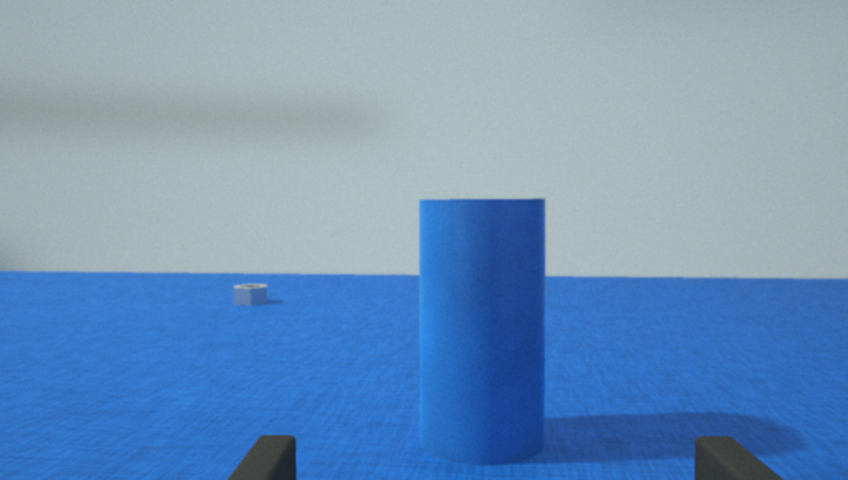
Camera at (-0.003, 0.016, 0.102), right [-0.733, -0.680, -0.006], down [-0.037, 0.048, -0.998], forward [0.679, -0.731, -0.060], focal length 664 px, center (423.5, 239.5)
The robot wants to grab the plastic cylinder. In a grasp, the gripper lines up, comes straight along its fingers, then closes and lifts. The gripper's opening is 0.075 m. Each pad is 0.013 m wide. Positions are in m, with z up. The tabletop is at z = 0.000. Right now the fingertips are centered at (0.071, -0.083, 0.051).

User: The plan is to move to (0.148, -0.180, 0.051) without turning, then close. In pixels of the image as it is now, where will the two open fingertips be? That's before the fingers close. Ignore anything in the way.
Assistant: (386, 336) and (586, 336)

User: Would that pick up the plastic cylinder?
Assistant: No

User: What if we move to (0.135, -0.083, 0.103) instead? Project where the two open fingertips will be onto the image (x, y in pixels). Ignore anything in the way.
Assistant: (139, 200) and (437, 198)

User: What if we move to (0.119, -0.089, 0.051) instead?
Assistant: (198, 408) and (503, 409)

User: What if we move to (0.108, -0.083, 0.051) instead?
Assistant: (200, 424) and (529, 425)

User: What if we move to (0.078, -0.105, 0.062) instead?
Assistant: (361, 381) and (702, 381)

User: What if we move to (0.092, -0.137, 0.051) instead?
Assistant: (412, 387) and (691, 388)
